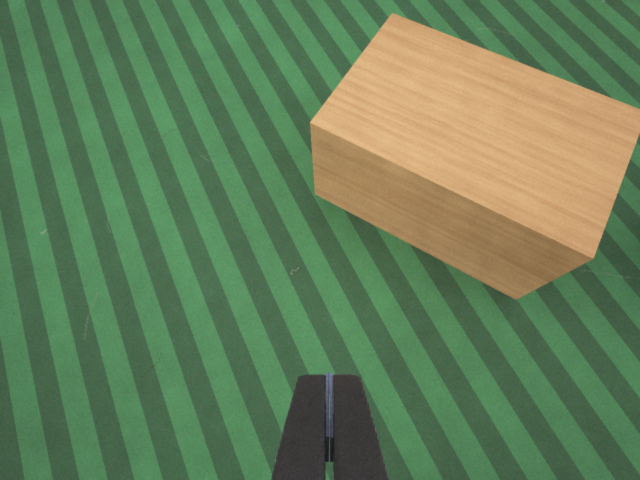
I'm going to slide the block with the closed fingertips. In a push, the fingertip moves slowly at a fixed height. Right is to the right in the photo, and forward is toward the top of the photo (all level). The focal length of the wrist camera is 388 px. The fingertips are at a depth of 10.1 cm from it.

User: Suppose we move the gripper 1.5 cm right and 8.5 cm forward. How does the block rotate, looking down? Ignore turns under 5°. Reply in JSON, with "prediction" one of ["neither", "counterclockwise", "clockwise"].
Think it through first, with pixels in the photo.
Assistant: The push goes from (329, 383) to (371, 119).
In the photo, it goes mostly up.
The center of mass is at (455, 159). Projected to the push's height, it's at (470, 130).
The push's line passes left of the center of mass.
Pushing up, left of the center of mass, turns it clockwise.
Answer: {"prediction": "clockwise"}
